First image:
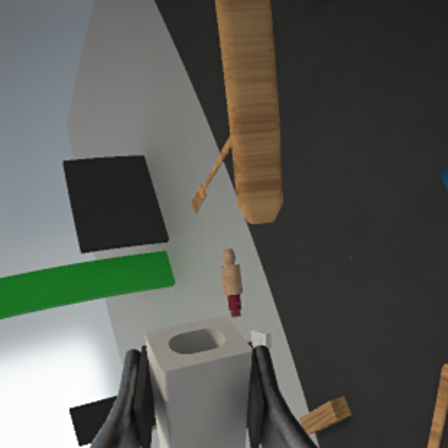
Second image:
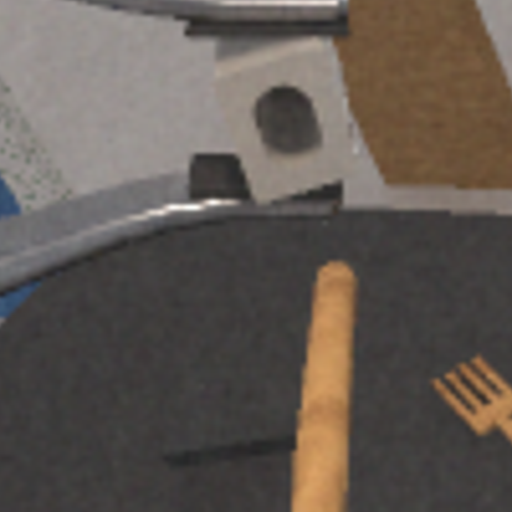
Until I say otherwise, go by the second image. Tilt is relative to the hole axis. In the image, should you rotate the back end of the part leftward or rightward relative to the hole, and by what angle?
Rightward, 4°
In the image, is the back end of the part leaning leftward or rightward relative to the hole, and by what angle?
Leftward, 4°
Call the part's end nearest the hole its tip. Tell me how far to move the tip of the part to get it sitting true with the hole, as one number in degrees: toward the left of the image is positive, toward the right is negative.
4°
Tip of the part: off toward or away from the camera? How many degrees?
Away, 7°
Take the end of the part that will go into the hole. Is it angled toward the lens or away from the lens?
Away from the lens
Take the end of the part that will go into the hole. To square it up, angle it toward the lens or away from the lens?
Toward the lens
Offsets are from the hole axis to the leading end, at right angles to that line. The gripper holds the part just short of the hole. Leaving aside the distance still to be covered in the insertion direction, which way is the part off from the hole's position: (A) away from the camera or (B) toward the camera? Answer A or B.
A
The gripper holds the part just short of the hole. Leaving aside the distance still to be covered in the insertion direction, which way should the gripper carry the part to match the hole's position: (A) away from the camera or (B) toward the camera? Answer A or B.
B
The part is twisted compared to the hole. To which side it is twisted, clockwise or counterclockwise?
Clockwise
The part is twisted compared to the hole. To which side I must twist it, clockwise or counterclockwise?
Counterclockwise
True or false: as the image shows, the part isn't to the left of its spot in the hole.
True
